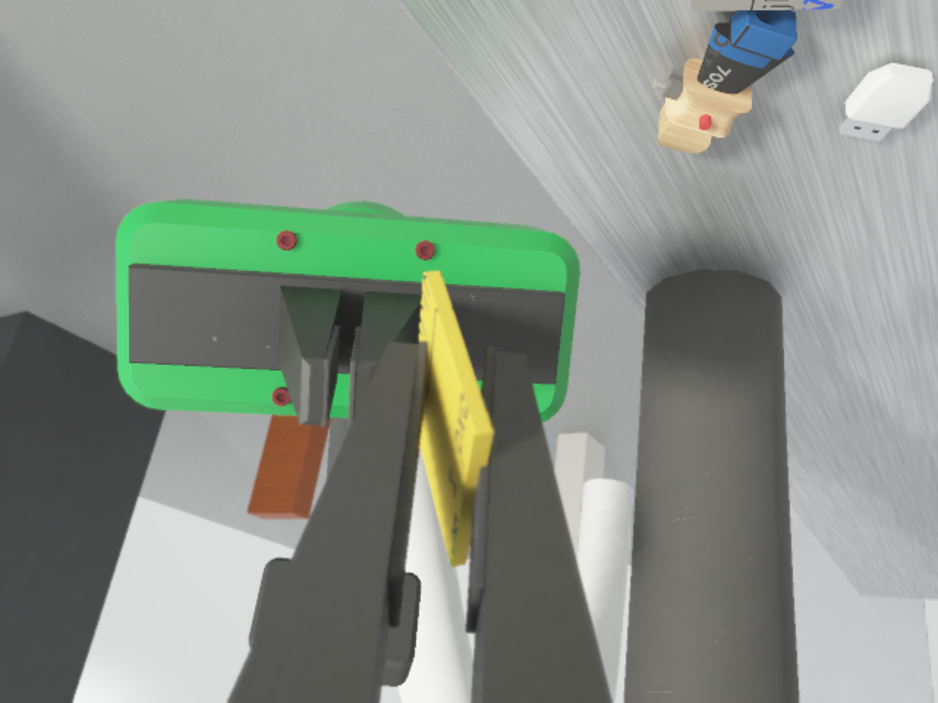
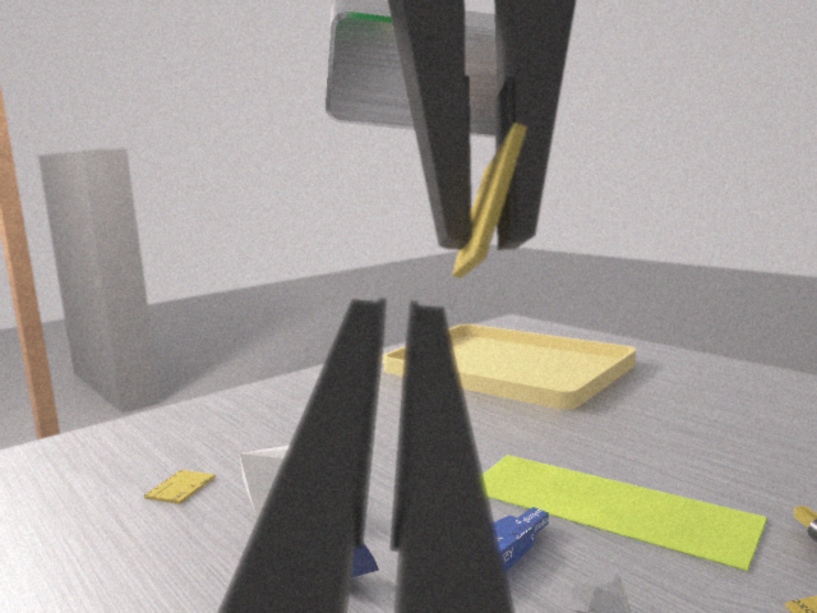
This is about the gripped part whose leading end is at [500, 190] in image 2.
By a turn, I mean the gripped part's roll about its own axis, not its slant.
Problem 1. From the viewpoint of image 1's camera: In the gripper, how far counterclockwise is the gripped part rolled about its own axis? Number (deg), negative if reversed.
18
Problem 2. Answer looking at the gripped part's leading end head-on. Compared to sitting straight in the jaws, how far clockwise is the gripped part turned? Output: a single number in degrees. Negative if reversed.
18
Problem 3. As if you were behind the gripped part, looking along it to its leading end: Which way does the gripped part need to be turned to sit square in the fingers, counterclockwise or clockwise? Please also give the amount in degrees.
clockwise, 18 degrees
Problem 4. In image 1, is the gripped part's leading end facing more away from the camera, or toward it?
away
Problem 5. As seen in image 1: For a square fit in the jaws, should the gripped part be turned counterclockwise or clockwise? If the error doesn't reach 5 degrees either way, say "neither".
clockwise
